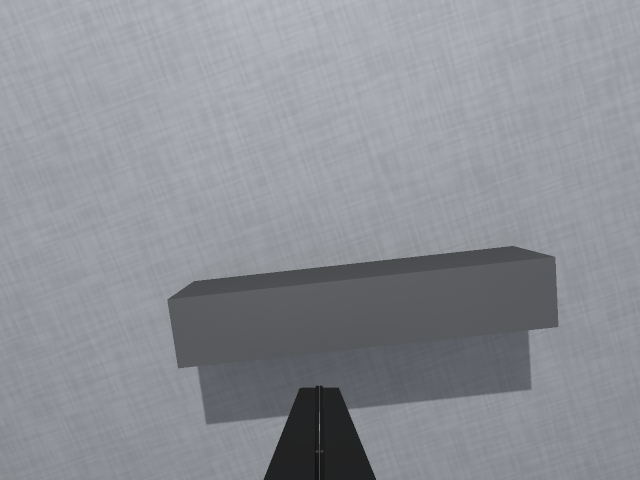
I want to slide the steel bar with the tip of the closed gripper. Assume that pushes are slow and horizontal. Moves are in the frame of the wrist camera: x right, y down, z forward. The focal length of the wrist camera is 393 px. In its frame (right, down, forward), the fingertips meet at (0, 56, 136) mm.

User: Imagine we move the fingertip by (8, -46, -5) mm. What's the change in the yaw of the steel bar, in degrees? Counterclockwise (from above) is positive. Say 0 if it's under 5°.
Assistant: -26

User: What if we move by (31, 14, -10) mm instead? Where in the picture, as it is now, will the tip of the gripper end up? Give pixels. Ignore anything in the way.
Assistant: (415, 457)

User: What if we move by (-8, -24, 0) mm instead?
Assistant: (297, 334)

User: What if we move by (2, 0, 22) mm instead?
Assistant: (324, 380)
